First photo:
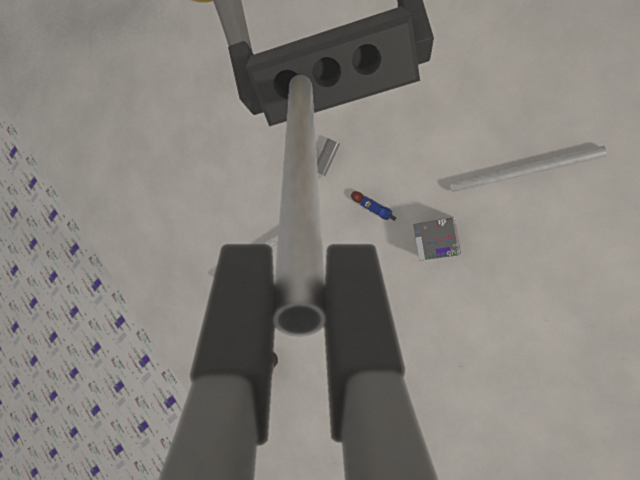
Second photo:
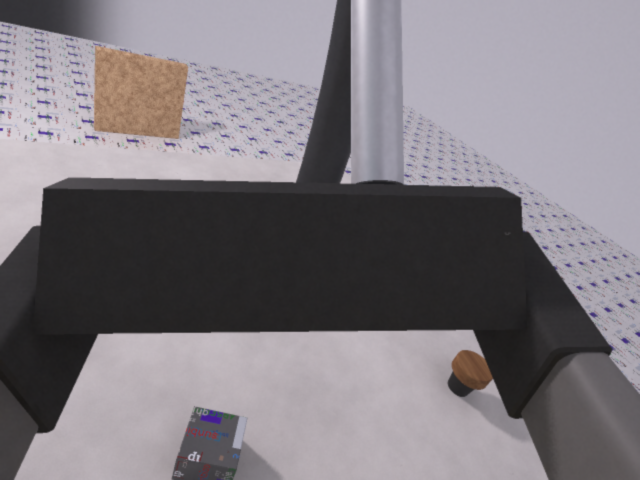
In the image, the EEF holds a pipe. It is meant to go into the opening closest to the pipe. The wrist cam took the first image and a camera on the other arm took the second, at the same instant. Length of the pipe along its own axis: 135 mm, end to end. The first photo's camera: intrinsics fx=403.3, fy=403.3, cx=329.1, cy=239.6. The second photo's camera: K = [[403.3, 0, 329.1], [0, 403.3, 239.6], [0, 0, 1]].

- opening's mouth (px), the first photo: (287, 84)
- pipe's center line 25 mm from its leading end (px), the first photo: (300, 106)
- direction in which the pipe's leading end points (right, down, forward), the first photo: [-0.05, -0.62, 0.78]
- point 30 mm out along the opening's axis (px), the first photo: (286, 108)

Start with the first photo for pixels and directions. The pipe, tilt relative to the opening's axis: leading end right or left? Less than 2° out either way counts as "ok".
ok
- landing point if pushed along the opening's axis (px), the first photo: (300, 85)
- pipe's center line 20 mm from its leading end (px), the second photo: (376, 88)
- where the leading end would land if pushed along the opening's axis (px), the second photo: (377, 197)

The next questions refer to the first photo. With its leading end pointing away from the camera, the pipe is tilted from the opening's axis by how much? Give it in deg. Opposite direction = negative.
-0.5
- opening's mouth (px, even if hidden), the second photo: (408, 196)
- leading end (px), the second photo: (377, 186)
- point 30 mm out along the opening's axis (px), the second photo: (405, 47)
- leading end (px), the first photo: (300, 86)
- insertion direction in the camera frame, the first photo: [-0.06, -0.61, 0.79]

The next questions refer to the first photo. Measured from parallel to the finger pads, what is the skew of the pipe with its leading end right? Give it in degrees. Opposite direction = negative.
+0.3

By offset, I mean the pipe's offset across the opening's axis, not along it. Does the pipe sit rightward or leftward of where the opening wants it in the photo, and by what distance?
Rightward, 5.8 mm

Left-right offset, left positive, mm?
-5.8 mm
